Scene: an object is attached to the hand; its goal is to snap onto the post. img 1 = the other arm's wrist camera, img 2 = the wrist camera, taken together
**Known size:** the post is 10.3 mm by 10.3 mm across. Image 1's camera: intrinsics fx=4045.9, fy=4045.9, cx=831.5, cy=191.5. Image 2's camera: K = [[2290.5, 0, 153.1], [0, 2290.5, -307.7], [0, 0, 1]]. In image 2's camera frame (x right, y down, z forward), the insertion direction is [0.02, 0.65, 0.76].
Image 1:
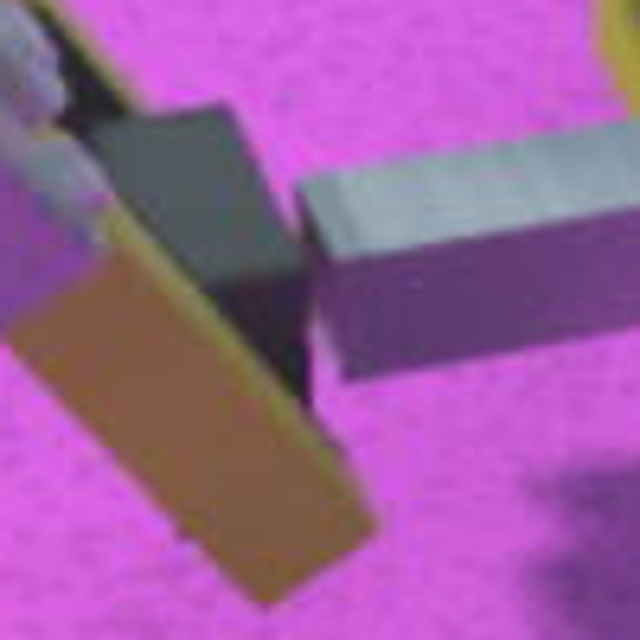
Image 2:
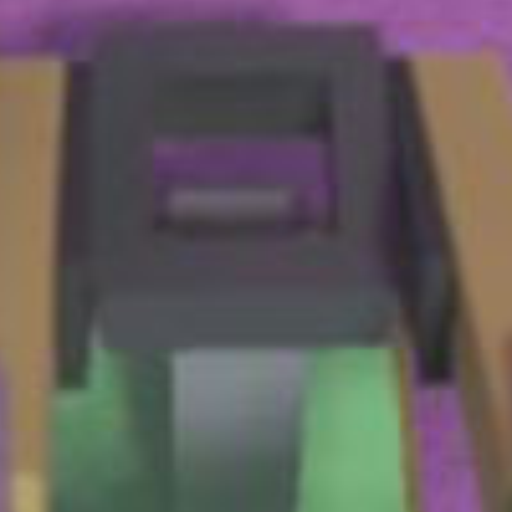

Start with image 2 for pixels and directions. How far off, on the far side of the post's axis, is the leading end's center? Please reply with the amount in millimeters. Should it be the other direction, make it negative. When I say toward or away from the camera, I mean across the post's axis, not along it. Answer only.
1.4

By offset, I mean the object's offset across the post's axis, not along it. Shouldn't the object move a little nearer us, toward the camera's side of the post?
Yes

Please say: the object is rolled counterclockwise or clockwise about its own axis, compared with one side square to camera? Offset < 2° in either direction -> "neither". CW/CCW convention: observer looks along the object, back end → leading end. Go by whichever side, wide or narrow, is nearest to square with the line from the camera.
Counterclockwise
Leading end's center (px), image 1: [273, 306]
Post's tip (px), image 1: [317, 281]
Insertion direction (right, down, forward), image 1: [0.93, -0.17, 0.32]
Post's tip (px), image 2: [240, 254]
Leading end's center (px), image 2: [240, 217]
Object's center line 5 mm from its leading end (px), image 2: [241, 184]
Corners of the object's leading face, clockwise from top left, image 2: [97, 94], [373, 89], [395, 350], [96, 355]
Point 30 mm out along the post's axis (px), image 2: [246, 38]
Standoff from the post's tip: 3.1 mm
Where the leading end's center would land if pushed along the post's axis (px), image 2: [239, 236]
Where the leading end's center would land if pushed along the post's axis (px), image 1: [317, 298]

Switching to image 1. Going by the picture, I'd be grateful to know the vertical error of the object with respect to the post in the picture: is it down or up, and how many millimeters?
Down, 1.2 mm

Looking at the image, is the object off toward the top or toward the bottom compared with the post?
It's off toward the bottom of the image.
